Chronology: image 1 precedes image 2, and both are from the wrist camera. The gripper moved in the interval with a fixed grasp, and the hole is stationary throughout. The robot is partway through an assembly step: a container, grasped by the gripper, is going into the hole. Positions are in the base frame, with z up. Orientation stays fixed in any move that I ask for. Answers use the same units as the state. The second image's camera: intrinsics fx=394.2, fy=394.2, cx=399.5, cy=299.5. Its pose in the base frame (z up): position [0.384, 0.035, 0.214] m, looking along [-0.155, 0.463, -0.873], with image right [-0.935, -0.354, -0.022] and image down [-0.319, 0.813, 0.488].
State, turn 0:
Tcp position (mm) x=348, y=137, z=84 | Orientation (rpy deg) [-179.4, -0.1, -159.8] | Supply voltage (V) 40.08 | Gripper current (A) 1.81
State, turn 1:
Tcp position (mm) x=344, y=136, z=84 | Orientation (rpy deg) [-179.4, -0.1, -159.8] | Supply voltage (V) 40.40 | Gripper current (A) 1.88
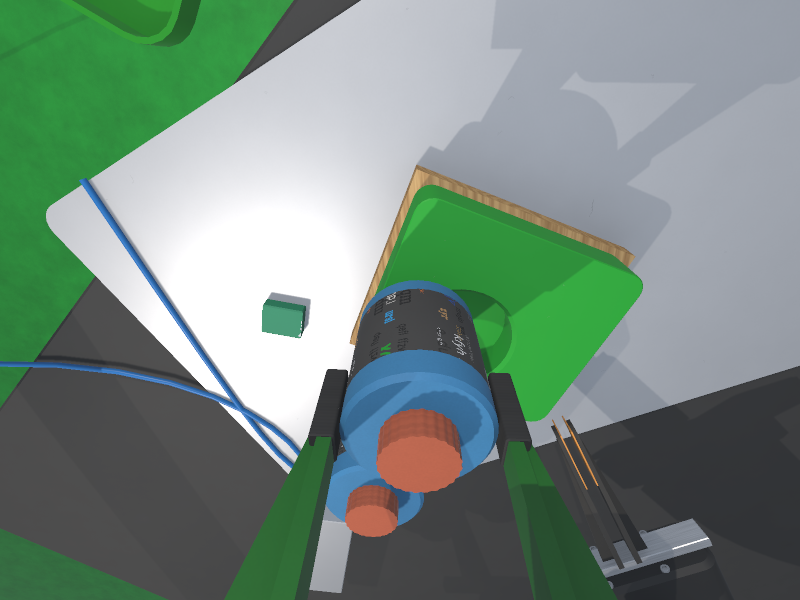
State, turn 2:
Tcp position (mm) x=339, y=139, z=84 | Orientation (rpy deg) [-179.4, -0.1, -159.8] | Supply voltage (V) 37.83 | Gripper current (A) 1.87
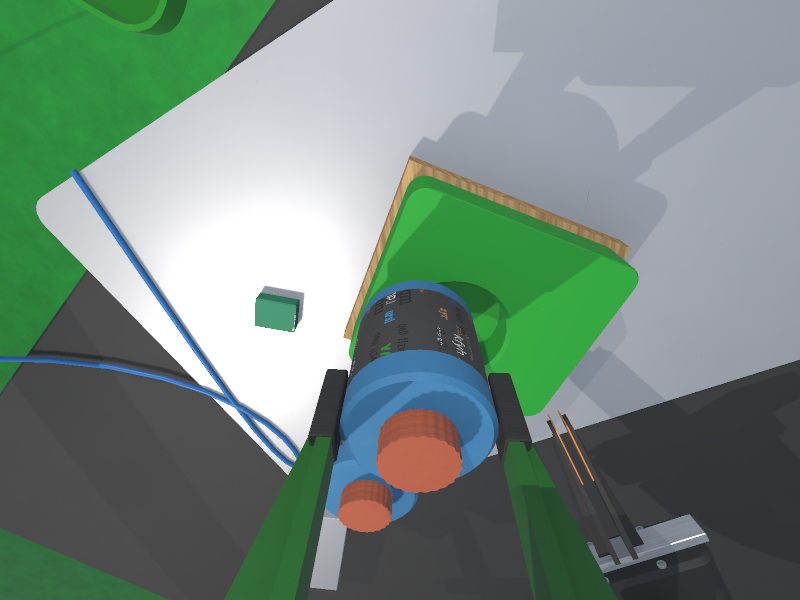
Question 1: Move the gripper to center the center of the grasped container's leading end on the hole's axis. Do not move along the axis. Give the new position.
x=320, y=137, z=84
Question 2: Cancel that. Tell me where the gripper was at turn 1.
x=344, y=136, z=84
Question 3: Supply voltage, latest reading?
37.83 V
